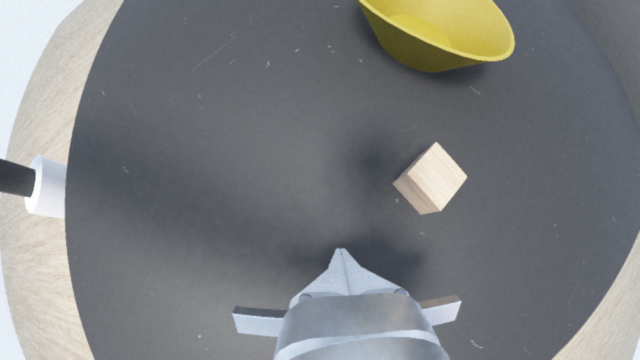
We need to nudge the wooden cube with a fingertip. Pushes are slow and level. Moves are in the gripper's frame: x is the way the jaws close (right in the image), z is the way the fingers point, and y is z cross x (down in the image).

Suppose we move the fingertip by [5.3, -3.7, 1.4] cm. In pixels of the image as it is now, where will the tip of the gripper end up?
[415, 190]

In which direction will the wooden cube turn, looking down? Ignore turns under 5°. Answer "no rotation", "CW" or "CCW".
no rotation
